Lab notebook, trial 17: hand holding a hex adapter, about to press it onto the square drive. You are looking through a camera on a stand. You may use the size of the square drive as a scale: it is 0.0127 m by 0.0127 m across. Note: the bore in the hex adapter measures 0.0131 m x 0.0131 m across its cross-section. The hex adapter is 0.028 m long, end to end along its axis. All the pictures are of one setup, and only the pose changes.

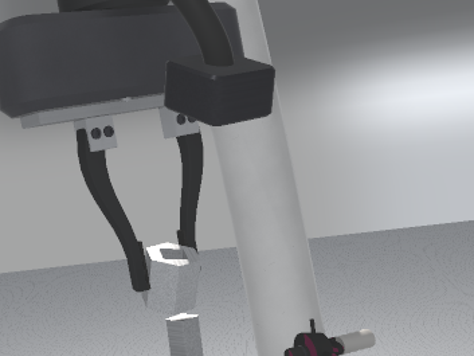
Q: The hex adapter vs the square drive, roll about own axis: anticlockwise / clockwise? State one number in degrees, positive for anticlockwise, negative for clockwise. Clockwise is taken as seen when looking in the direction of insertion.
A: -33.4
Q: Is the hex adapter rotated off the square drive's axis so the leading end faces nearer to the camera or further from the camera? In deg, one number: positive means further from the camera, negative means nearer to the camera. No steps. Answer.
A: 14.3
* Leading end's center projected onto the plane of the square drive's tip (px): (170,318)

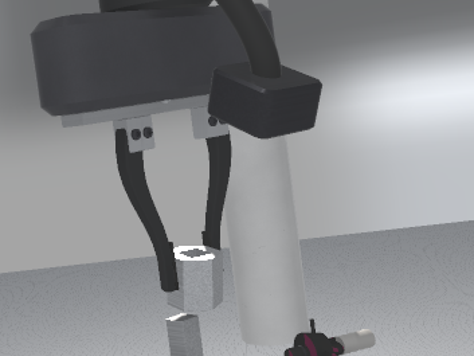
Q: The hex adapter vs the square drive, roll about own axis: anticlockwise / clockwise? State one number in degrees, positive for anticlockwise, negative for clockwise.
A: -9.6
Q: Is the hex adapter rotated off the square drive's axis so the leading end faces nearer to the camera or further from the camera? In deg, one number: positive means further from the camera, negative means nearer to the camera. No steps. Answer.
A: 6.9
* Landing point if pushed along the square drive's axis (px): (196,313)

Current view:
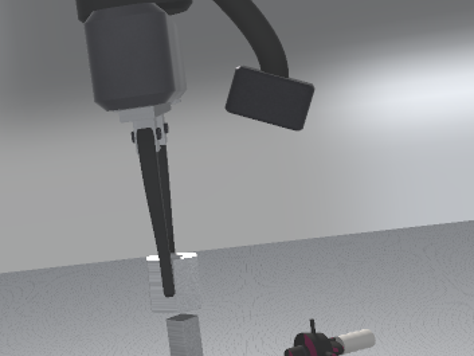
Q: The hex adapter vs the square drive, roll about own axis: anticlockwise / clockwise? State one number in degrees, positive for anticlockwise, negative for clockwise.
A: 18.1
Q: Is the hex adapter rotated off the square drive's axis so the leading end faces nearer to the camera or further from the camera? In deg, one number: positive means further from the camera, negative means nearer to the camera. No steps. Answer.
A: -2.5
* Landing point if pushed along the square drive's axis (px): (176,316)

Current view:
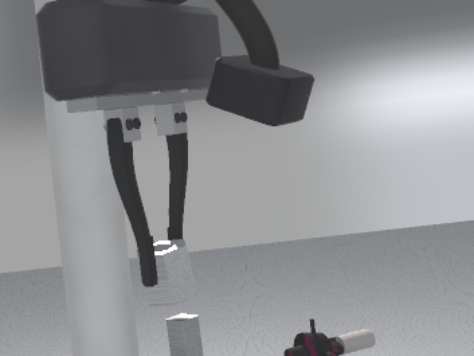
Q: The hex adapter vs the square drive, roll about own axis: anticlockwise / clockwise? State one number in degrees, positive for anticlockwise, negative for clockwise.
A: 18.3
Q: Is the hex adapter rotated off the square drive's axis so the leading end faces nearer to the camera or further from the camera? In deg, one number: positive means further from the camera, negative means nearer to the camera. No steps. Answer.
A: 4.4
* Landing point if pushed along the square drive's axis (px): (175,316)

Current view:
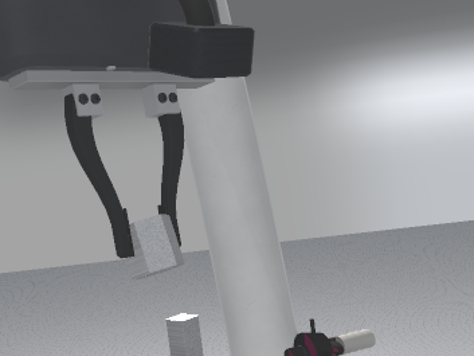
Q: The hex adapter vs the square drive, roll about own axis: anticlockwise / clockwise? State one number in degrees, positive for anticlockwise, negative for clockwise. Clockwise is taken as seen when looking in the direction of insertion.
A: 0.0
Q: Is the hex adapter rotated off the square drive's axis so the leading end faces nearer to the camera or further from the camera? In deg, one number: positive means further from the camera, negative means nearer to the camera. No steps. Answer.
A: -13.7
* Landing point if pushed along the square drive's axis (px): (164,317)

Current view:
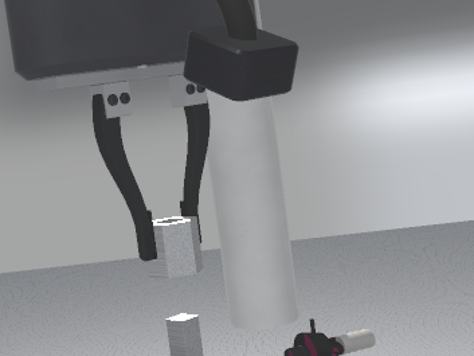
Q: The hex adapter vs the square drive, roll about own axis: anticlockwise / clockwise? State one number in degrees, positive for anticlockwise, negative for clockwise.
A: 0.0
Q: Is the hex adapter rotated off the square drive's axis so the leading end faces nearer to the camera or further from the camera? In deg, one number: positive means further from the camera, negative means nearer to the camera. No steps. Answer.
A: 0.0
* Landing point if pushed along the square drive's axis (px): (181,317)

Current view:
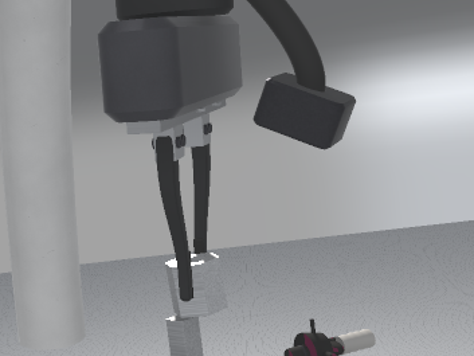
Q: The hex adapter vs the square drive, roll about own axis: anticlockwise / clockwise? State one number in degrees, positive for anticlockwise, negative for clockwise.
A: 28.6
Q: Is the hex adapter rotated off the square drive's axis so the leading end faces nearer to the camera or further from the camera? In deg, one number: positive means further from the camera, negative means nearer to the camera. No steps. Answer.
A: 1.9
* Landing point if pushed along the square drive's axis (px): (201,312)

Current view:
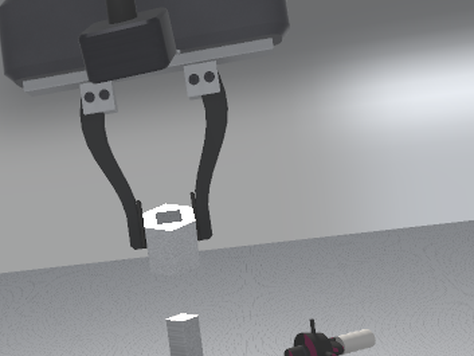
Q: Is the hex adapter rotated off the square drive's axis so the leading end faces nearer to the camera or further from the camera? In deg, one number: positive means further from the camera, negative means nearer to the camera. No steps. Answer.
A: 20.9
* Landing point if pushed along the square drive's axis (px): (181,315)
